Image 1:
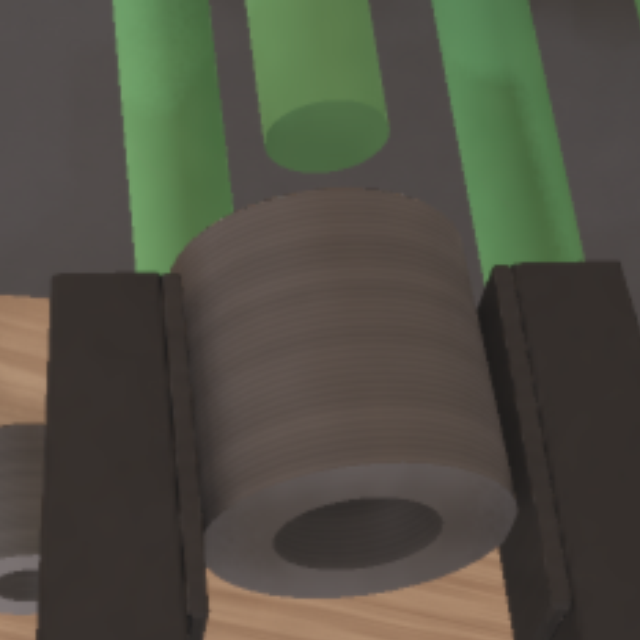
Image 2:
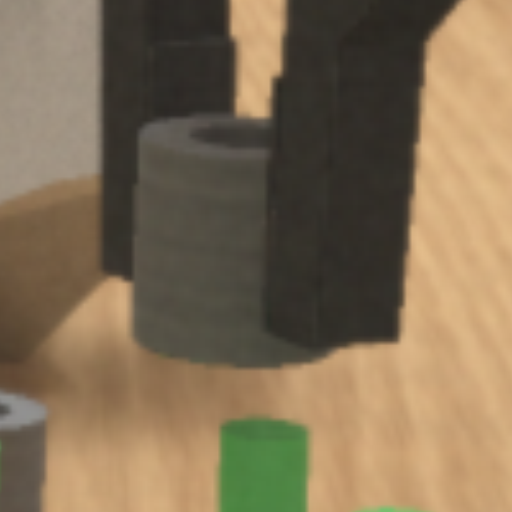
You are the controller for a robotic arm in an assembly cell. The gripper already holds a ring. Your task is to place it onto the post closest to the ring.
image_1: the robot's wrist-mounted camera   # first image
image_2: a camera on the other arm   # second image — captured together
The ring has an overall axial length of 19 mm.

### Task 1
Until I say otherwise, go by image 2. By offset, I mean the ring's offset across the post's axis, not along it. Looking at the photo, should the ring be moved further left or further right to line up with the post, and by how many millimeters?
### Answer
Further right, 3.2 mm
